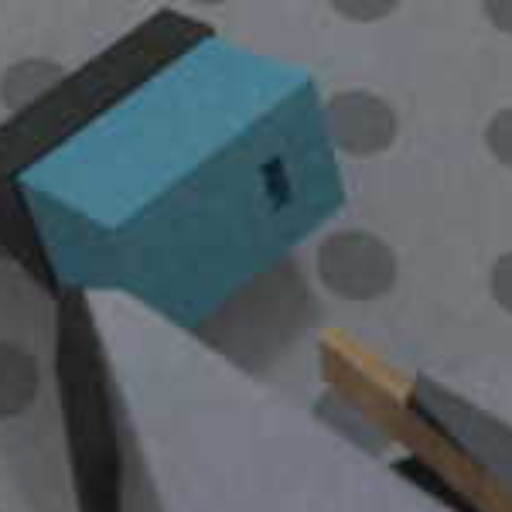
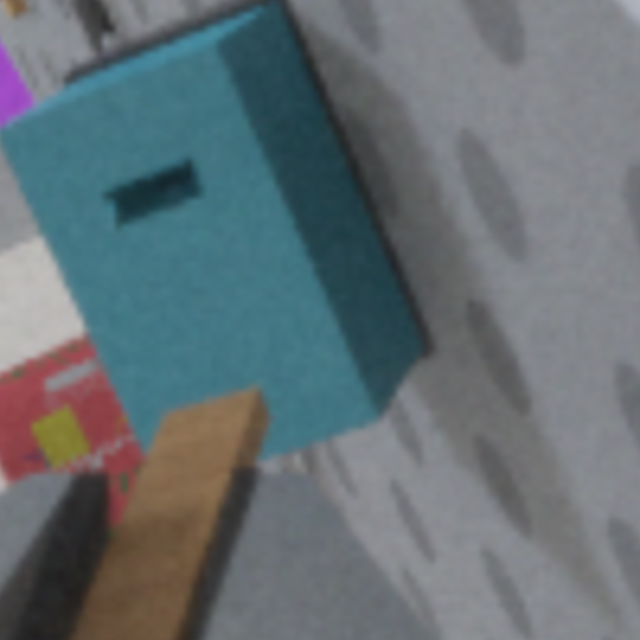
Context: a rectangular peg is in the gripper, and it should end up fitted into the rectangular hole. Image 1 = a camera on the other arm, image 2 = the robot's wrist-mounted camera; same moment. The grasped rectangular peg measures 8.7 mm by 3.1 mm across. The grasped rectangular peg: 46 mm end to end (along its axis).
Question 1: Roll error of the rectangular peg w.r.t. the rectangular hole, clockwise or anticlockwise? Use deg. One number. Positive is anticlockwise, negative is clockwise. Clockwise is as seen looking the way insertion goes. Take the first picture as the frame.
-5
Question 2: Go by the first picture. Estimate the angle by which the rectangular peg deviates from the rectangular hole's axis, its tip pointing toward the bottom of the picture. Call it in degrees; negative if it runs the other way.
-8
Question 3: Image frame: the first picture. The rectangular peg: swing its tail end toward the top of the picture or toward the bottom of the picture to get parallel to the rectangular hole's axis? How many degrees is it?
Up, 8°
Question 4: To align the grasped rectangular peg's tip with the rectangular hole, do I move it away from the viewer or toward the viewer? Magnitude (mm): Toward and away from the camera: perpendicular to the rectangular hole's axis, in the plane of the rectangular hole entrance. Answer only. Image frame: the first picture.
Away, 3 mm
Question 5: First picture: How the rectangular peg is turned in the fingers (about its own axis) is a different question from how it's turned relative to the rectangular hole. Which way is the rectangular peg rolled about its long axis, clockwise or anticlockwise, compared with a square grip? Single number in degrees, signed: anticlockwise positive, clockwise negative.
+18
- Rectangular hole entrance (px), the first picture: x=278, y=185
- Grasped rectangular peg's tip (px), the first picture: x=328, y=351
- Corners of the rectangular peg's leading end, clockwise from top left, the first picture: x=316, y=334, x=335, y=323, x=339, y=368, x=321, y=379
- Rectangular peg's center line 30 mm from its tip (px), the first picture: x=486, y=478
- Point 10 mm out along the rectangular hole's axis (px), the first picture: x=326, y=207
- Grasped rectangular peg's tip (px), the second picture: x=218, y=415
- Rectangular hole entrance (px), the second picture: x=154, y=194
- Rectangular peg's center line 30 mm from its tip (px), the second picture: x=155, y=586
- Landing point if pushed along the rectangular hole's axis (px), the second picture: x=290, y=327
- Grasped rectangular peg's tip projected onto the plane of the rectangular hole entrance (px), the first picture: x=208, y=285
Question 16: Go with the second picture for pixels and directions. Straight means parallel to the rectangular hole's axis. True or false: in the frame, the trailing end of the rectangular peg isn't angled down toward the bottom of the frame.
False
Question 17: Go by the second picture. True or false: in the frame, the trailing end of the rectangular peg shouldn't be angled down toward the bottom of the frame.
True
